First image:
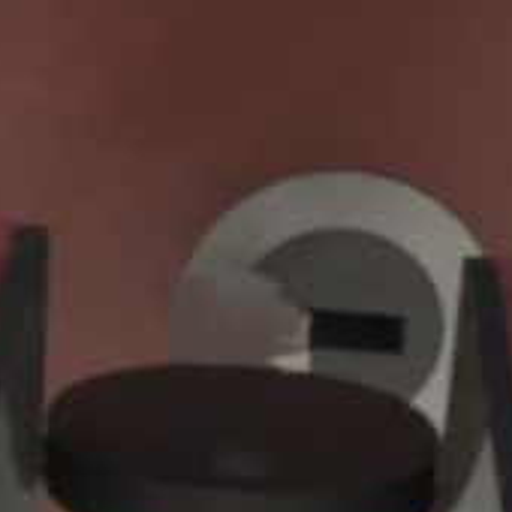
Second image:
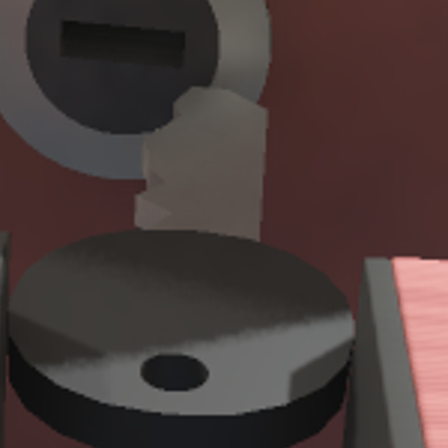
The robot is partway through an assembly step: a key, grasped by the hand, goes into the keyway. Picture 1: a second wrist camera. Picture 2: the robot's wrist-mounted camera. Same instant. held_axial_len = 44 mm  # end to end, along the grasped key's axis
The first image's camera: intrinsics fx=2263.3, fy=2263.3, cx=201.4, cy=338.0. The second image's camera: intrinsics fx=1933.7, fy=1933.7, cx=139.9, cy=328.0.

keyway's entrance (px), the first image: (336, 330)
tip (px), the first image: (239, 288)
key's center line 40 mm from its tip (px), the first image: (241, 498)
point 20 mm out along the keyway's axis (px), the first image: (350, 443)
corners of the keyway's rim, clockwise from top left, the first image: (270, 304), (407, 315), (403, 355), (266, 344)
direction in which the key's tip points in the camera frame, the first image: [0.01, -0.28, 0.96]
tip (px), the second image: (209, 102)
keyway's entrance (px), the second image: (122, 44)
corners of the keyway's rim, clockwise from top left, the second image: (61, 19), (185, 31), (182, 68), (59, 56)
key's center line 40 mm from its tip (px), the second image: (171, 402)
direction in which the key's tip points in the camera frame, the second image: [0.08, -0.53, 0.84]
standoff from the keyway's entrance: 2 mm
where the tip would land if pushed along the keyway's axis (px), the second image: (210, 91)
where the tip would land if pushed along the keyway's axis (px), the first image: (239, 278)
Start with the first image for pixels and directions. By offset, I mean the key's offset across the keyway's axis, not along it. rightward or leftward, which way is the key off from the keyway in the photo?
leftward
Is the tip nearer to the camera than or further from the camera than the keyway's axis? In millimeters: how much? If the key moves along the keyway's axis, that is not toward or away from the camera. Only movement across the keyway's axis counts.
nearer, 4 mm
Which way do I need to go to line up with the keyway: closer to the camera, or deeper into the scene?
Deeper into the scene.
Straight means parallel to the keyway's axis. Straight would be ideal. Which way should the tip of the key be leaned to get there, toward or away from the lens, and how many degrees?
Toward the lens, 3.5°
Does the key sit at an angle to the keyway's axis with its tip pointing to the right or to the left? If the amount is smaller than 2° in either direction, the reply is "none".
none
